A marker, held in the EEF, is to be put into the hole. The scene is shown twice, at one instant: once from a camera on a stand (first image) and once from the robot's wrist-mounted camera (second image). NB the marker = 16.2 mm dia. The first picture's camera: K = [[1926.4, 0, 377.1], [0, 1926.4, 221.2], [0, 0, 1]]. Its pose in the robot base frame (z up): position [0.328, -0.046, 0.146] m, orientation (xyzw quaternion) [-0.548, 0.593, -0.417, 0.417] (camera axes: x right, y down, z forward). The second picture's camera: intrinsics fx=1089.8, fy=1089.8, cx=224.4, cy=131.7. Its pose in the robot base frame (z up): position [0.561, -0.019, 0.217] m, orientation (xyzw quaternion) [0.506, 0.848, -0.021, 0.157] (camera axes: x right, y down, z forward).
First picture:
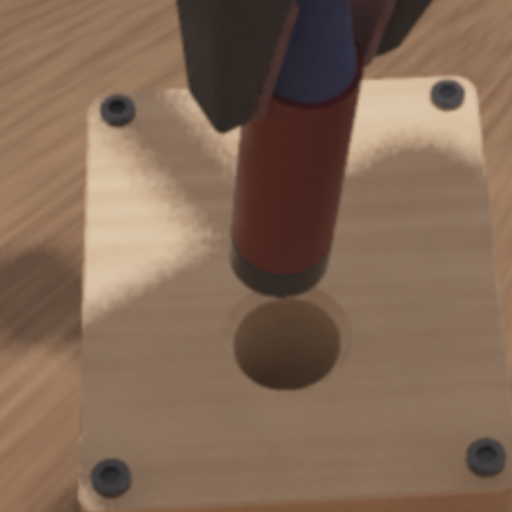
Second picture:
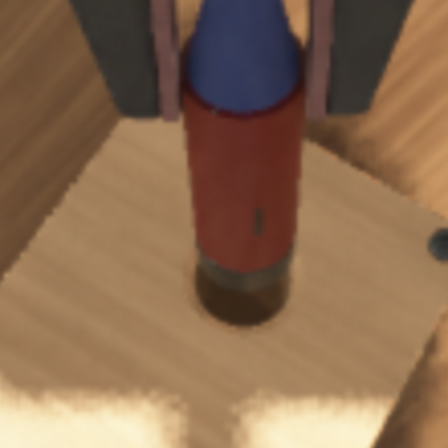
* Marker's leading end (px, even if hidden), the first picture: (278, 256)
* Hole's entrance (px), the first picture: (286, 338)
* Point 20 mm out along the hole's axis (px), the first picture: (282, 272)
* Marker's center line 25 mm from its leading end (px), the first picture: (290, 171)
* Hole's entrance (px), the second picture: (243, 275)
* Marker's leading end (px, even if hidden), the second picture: (245, 248)
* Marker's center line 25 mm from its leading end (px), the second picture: (244, 174)
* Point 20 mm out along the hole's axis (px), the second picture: (250, 238)
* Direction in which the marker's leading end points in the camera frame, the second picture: [0.02, 0.52, 0.85]
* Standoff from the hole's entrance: 21.2 mm
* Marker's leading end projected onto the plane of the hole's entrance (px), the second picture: (239, 287)
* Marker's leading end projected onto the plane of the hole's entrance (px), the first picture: (283, 326)
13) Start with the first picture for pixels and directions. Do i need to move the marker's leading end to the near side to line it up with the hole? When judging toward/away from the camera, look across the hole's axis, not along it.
Yes
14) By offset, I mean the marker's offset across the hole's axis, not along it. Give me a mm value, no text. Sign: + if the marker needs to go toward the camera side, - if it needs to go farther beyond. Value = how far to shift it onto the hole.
2.3
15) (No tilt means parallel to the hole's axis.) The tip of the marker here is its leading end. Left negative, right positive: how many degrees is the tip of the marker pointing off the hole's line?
-6°
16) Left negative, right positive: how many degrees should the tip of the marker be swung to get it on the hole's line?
6°
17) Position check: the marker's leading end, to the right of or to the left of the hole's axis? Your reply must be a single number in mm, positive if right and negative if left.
-0.4
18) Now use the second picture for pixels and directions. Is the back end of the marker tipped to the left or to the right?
left
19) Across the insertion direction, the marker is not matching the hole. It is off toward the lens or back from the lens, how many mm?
Toward the lens, 2.3 mm.
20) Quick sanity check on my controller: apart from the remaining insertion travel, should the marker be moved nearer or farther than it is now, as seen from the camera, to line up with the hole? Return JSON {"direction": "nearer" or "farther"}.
{"direction": "farther"}
